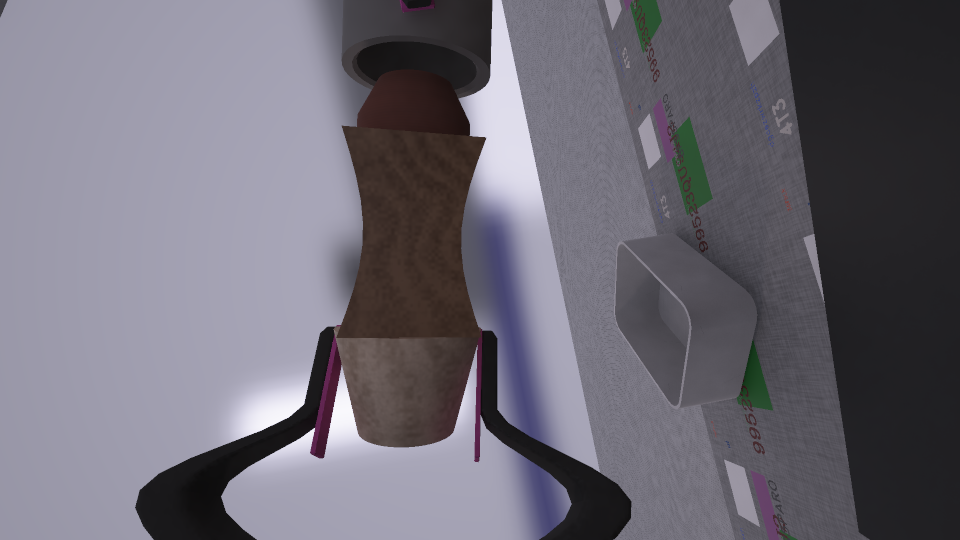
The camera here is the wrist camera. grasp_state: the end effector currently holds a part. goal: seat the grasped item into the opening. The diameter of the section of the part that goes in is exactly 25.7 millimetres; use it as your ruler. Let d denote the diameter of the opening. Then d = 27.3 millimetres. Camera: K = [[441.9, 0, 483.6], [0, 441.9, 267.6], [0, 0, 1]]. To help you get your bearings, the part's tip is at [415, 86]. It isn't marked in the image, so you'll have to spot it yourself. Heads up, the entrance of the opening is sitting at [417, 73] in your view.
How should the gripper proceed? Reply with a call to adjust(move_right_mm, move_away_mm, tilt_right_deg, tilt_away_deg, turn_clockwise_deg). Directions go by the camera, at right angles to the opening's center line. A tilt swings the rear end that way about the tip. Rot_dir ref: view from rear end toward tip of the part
adjust(0.4, -0.2, 0, 0, 0)
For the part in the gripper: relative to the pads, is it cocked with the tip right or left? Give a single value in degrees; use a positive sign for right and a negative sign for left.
0
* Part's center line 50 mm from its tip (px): [410, 301]
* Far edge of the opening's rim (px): [417, 95]
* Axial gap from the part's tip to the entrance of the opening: 2.9 mm
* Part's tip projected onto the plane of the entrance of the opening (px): [415, 73]
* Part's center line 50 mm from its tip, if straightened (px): [409, 301]
